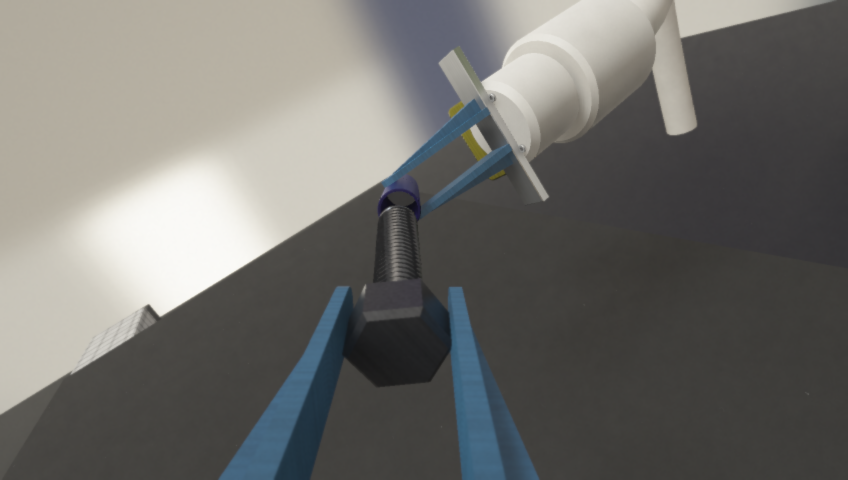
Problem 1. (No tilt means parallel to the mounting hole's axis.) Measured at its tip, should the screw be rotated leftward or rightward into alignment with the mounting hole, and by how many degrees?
Rightward, 2°

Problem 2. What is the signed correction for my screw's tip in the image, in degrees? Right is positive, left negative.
2°

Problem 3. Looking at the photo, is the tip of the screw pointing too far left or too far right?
It's pointing too far left.

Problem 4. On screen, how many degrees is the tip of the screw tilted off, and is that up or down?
14°, up

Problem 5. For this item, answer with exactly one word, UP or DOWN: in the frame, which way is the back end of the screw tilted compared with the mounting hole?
DOWN

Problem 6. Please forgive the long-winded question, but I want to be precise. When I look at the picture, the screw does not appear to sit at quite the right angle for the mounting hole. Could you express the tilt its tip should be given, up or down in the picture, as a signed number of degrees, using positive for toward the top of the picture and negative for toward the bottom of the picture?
-14°
